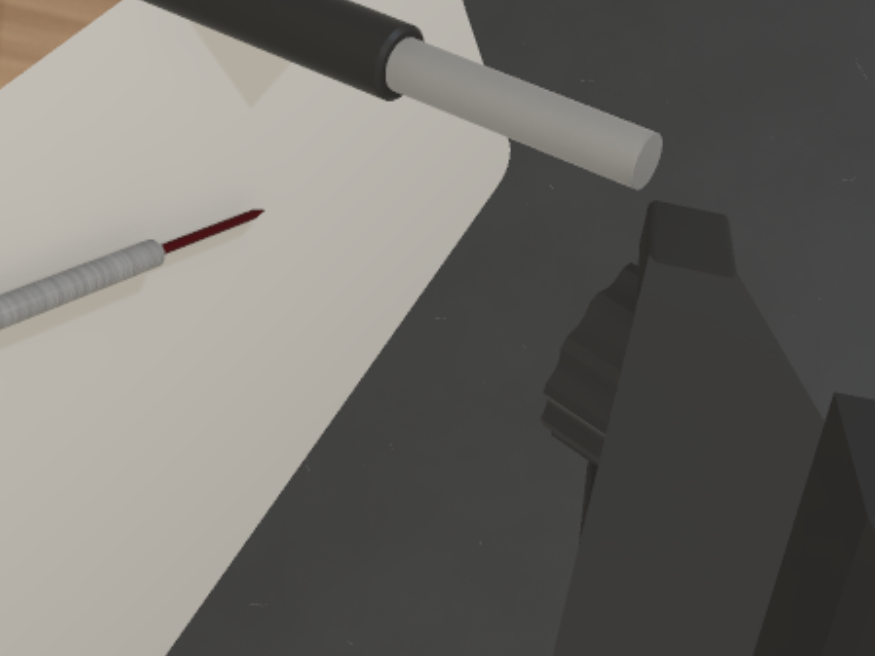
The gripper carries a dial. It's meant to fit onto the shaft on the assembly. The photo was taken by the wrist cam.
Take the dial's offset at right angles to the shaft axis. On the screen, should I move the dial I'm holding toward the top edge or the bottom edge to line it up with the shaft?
top
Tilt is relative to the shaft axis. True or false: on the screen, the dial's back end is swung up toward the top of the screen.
False
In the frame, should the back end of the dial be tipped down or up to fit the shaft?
up
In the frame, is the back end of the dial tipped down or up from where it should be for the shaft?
down
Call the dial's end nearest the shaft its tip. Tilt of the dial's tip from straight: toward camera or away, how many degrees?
Away, 3°
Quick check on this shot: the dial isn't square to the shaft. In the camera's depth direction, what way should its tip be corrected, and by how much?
Toward the camera, 3°
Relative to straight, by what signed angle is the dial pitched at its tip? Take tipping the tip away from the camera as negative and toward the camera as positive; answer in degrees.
-3°
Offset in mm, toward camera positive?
-8.1 mm
